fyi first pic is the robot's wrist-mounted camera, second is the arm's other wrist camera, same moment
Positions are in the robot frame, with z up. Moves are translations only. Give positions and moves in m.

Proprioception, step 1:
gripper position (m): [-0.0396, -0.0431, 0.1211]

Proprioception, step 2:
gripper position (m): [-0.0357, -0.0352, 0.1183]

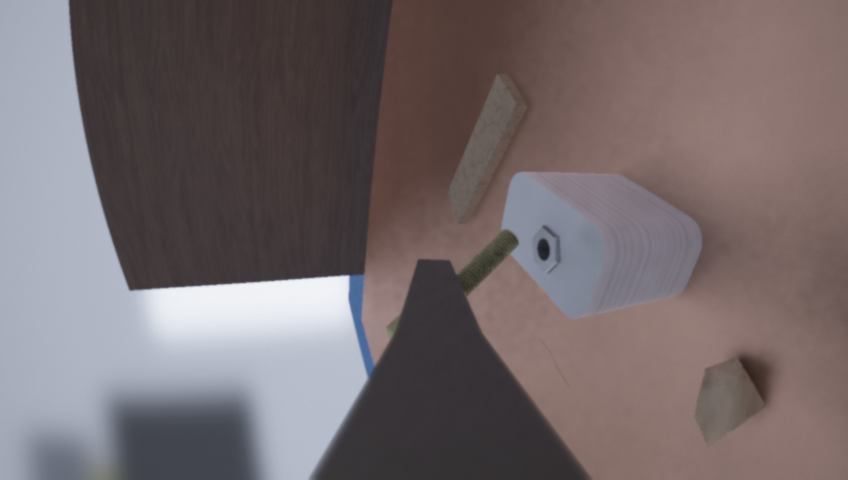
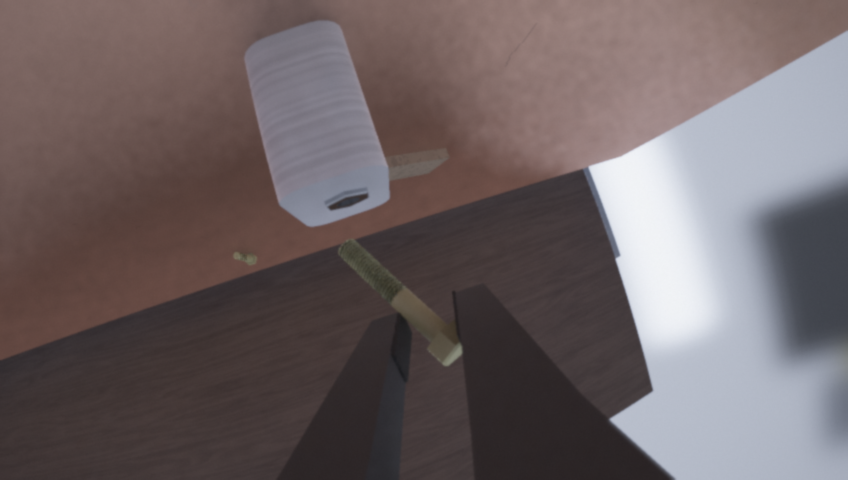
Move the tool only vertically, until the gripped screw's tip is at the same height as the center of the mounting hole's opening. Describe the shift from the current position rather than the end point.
[0.0000, 0.0000, -0.0113]
